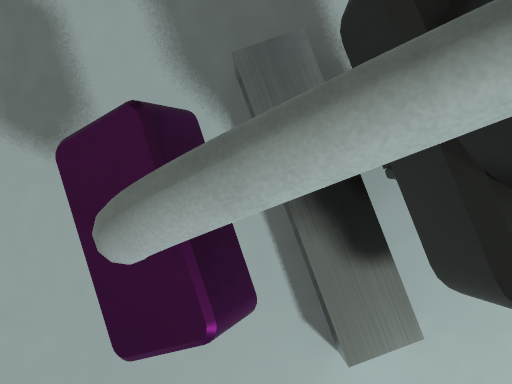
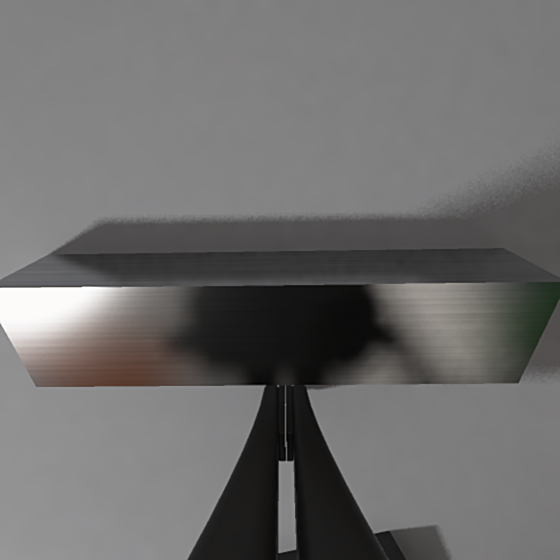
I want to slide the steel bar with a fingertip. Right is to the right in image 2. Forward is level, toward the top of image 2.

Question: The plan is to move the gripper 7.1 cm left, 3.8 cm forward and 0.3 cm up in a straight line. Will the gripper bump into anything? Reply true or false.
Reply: true
